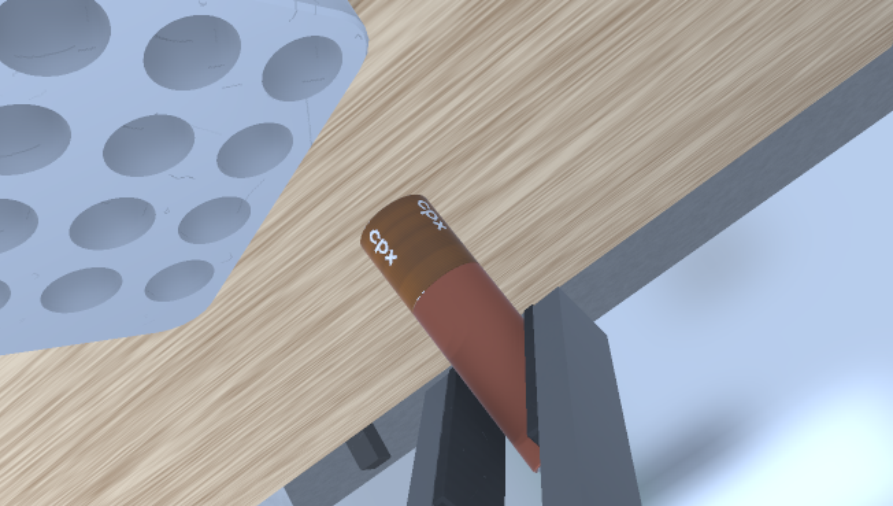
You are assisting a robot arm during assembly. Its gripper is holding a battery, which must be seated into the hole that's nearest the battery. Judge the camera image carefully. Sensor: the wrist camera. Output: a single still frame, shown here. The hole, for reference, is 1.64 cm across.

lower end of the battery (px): x=393, y=222
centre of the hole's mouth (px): x=303, y=69
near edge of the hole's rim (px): x=287, y=43
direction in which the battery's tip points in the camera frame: [-0.61, -0.75, 0.25]
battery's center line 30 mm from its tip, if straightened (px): x=479, y=362
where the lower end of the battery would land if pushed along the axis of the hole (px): x=298, y=67
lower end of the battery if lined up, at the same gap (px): x=397, y=223
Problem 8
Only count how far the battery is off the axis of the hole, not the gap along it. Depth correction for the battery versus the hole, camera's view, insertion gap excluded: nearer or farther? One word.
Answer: farther
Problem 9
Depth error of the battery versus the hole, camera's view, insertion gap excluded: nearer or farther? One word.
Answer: nearer
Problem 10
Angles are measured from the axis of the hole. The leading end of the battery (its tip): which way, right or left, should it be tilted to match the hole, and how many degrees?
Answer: Right, 6.0°
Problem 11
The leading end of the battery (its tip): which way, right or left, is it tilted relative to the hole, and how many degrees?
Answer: Left, 6.0°
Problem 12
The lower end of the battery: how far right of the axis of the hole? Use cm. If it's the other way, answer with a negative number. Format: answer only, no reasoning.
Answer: -0.05
